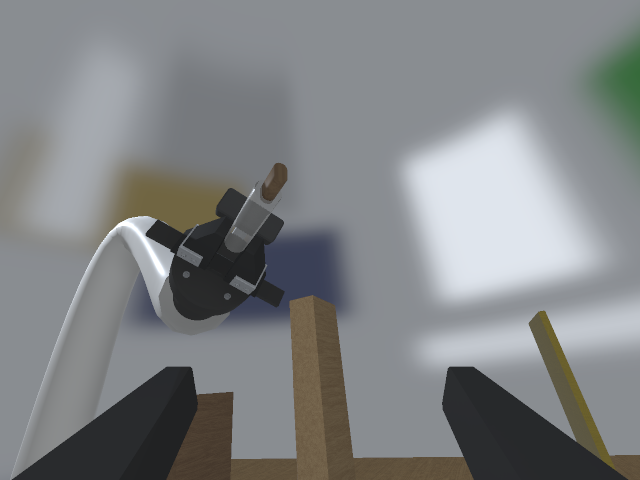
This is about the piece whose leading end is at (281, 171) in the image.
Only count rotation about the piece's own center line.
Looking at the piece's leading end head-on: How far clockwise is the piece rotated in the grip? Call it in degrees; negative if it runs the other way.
-26
